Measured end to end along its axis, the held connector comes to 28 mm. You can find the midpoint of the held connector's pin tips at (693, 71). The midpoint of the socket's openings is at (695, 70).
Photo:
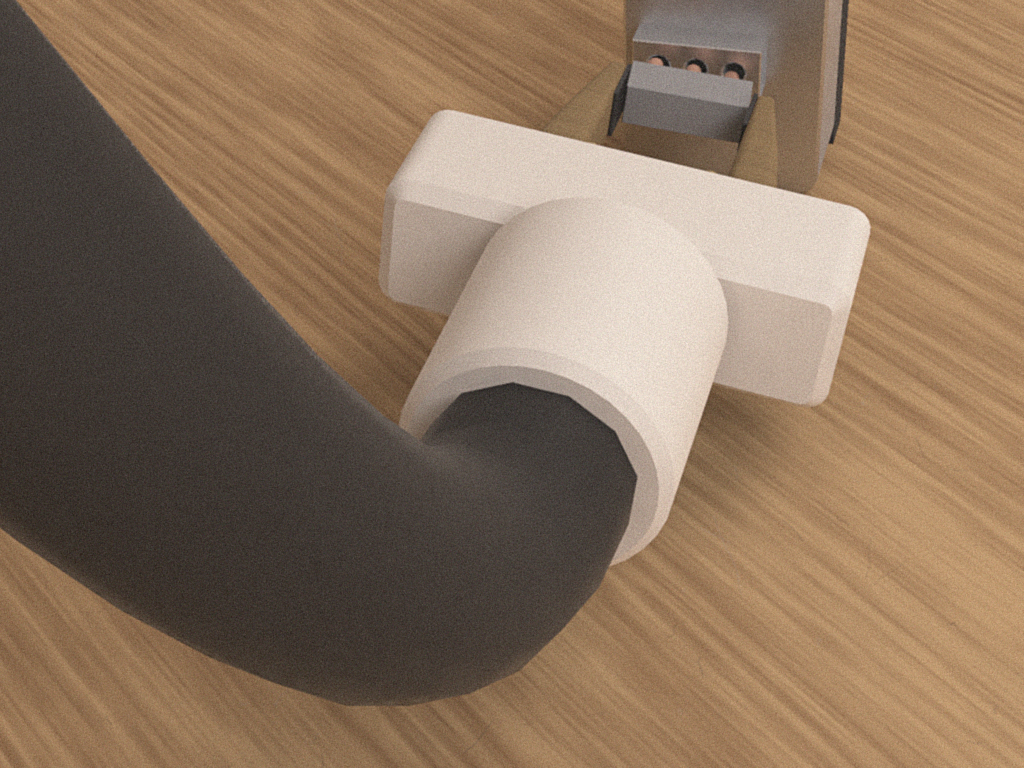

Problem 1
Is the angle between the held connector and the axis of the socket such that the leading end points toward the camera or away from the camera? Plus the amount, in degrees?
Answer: Away, 2 degrees
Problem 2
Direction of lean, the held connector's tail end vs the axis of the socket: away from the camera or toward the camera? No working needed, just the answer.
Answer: Toward
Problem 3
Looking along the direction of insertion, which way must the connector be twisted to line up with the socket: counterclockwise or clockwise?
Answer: counterclockwise
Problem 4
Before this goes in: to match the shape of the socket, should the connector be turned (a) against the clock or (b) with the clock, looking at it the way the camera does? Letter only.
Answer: a
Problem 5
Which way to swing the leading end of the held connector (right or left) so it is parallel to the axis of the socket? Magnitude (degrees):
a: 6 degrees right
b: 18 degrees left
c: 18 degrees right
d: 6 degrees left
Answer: a
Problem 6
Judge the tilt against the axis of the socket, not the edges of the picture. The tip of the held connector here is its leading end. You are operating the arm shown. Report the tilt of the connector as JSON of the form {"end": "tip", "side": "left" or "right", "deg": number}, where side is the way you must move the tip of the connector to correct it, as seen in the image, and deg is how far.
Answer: {"end": "tip", "side": "right", "deg": 6}
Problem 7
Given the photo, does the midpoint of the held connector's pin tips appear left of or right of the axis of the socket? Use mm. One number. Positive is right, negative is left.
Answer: -0.6
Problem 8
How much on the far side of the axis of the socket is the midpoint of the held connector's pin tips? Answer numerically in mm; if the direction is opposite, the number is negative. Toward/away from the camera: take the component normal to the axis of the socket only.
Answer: -1.3
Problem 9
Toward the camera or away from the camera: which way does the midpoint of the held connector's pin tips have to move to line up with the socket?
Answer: Away
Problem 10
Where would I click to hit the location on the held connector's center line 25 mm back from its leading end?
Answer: (685, 110)
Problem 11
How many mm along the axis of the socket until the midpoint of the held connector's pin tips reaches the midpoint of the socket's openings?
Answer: 3.6 mm
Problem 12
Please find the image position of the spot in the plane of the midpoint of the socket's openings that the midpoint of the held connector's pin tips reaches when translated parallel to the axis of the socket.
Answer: (695, 66)
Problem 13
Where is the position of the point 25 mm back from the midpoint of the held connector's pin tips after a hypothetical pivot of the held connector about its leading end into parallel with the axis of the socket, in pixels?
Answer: (676, 110)
